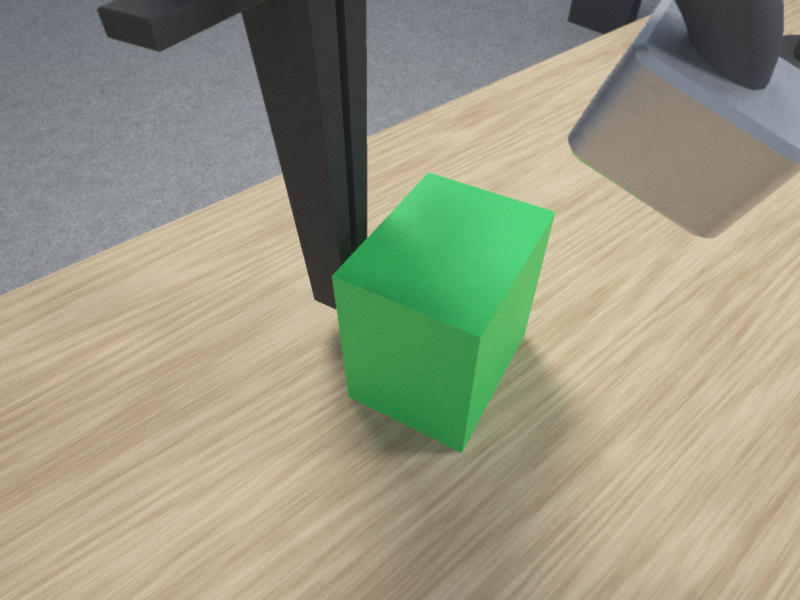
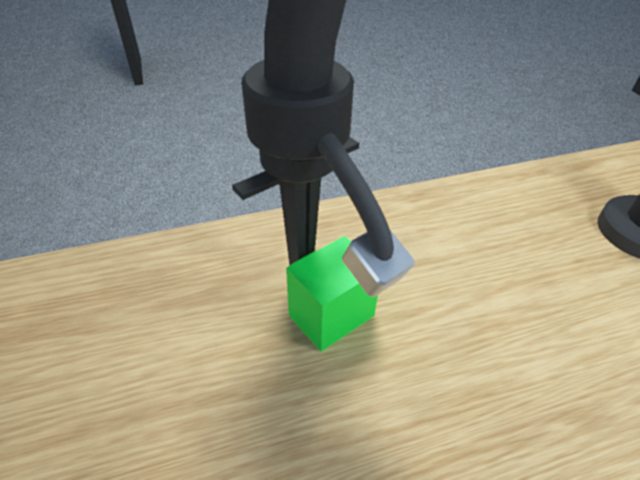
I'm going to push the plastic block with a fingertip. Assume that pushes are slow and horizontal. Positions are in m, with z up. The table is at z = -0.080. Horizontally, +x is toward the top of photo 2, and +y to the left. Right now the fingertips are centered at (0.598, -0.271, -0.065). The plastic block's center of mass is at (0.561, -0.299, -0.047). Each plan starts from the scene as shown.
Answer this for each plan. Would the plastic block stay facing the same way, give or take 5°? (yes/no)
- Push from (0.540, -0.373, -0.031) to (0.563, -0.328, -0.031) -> no
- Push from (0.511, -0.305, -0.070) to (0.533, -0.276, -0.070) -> no
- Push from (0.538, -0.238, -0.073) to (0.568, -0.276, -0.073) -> no
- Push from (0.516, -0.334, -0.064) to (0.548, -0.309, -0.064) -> yes
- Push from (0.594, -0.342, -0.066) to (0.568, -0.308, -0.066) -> yes
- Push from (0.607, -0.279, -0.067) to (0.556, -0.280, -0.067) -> no
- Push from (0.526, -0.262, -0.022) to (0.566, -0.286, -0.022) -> no
